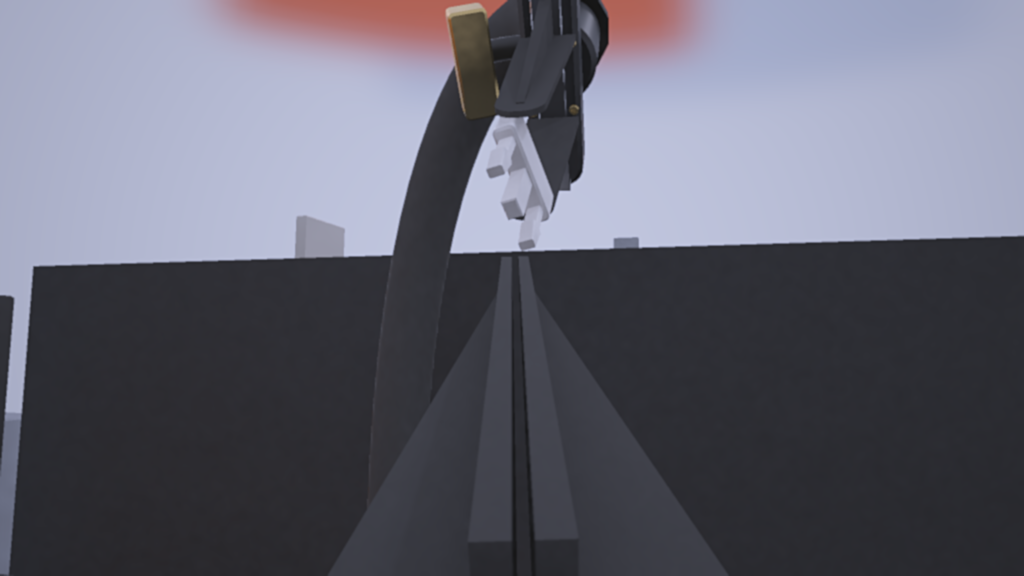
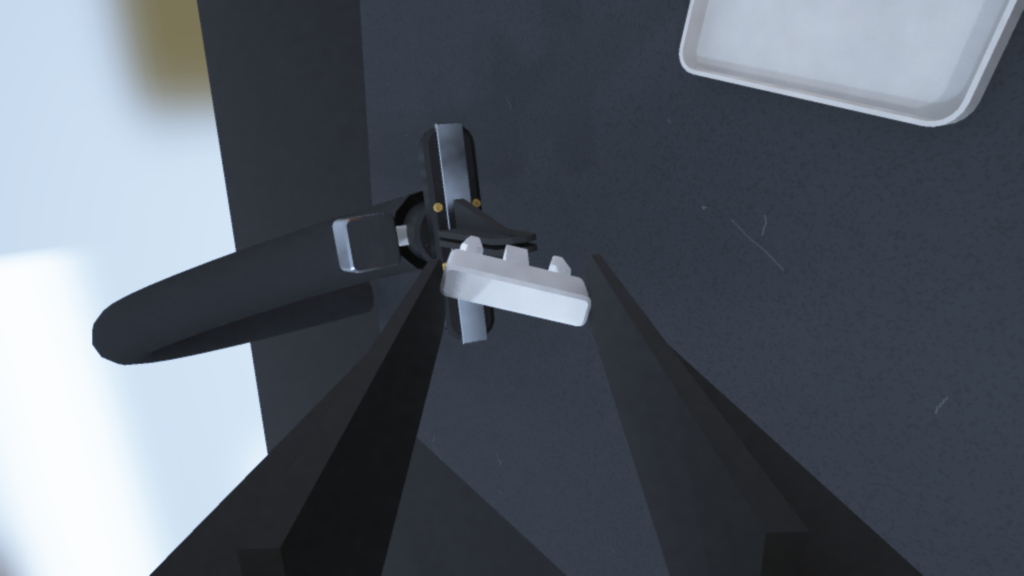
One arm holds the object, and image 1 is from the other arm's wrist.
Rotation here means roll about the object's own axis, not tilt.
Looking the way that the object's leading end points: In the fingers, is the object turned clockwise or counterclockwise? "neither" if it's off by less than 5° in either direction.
Clockwise

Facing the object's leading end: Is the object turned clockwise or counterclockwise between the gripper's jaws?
Counterclockwise

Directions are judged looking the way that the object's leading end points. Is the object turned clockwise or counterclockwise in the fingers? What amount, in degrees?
Clockwise, 16°

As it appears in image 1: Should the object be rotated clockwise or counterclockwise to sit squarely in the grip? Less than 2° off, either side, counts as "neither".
Clockwise
